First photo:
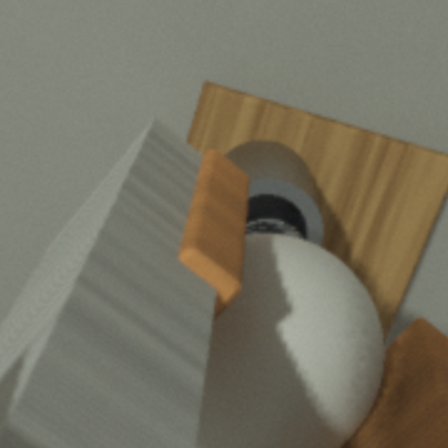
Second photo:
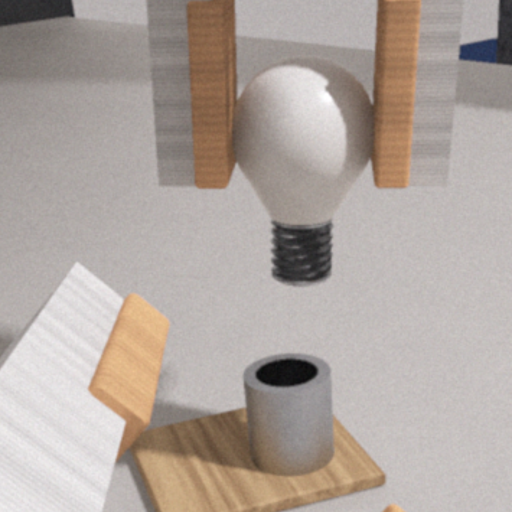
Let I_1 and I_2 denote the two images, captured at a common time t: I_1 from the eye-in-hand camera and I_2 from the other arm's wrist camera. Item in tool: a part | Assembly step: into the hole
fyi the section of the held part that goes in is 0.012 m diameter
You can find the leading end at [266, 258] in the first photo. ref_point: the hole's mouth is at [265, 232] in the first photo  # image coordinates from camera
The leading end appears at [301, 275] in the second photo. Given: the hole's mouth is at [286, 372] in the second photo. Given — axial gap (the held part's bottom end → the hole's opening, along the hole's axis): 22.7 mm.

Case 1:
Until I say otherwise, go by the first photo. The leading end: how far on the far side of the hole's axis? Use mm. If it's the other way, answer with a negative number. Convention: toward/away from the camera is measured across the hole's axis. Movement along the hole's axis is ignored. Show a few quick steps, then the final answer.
The first photo: leading end at [266, 258], hole at [265, 232]
The second photo: leading end at [301, 275], hole at [286, 372]
Let g be the gap along the axis, d the offset away from the first photo's camera, and s the offset to the right in the first photo
s ≈ -0.2 mm
In the first photo it looks 3.4 mm out along the axis: 0.39 g + 0.92 d = 3.4
In the second photo it looks 18.4 mm out along the axis: 0.89 g + 0.34 d - 0.3 s = 18.4
Solving: g = 22.9 mm, d = -6.0 mm
So: -6.0

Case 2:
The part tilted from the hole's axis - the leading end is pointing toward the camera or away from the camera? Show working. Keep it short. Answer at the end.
If it were straight, the part would be seen about 25° from end-on
It's seen about 22° from end-on
Its tail end leans 25 - 22 = 3° toward the camera, so its leading end points away from the camera
So: Away

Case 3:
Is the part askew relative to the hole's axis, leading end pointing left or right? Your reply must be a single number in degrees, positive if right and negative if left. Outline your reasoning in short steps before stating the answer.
Leading end at [266, 258]
30 mm back along its center line: [265, 364]
If it were straight, that would be at [278, 375]
The difference has a component of 12.3 px left
At about 9.41 px/mm, that's 12.3 / 9.41 = 1.3 mm
Its tail end leans asin(1.3 / 30) = 2° that way, so its leading end points right
So: 2

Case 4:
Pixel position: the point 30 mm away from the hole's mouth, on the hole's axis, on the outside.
[275, 322]

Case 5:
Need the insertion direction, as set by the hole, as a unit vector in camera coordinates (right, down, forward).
[-0.05, -0.41, 0.91]

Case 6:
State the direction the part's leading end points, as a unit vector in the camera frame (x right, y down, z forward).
[0.00, -0.37, 0.93]

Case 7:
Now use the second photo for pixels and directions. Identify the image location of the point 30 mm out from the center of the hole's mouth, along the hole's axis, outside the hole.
[277, 234]

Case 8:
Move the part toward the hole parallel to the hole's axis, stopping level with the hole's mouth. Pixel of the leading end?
[307, 380]

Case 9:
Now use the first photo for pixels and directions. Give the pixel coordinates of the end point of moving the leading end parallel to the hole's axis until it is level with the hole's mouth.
[260, 198]
